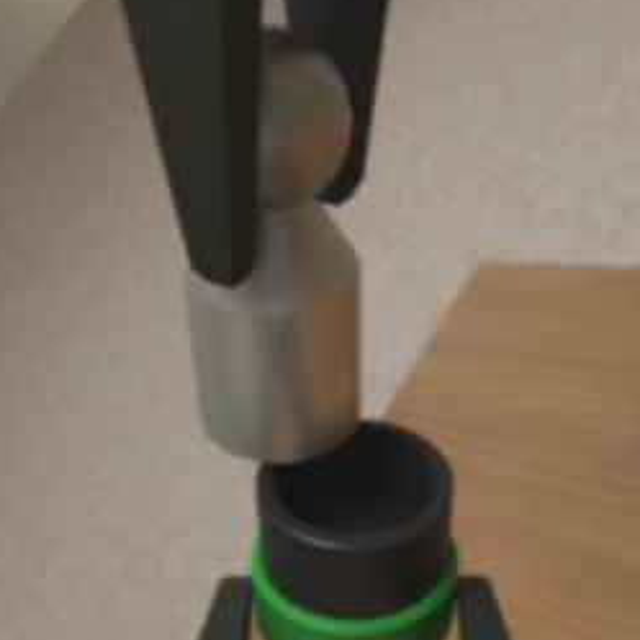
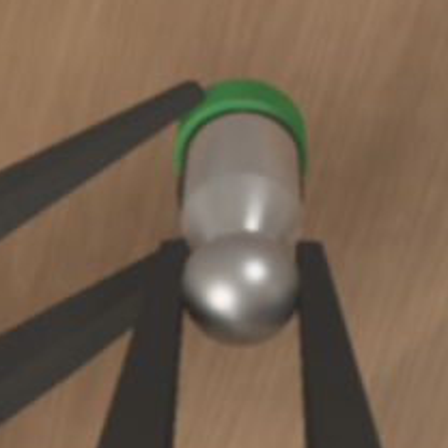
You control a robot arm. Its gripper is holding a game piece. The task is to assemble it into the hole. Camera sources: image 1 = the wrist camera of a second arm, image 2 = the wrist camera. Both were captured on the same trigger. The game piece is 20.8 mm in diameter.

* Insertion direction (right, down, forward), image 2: [-0.01, -0.57, 0.82]
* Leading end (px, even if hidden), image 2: [243, 160]
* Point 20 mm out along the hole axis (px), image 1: [354, 347]
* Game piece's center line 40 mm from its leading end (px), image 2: [241, 292]
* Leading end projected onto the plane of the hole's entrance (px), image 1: [282, 446]
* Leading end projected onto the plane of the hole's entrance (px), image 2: [243, 146]
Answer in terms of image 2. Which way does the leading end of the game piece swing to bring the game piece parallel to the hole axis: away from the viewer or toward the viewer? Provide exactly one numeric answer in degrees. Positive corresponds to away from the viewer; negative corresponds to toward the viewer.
0
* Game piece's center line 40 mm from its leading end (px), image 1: [262, 108]
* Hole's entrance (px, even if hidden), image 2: [240, 196]
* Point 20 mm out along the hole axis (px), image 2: [239, 255]
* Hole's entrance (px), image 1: [354, 477]
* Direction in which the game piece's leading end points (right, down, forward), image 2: [-0.01, -0.57, 0.82]
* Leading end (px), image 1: [280, 414]
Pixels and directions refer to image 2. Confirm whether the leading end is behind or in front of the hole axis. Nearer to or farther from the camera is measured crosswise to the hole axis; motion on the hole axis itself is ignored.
In front
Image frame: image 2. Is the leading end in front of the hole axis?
Yes
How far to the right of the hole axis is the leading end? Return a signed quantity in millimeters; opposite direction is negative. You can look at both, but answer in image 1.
-9.3
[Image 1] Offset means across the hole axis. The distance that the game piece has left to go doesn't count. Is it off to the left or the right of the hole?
left
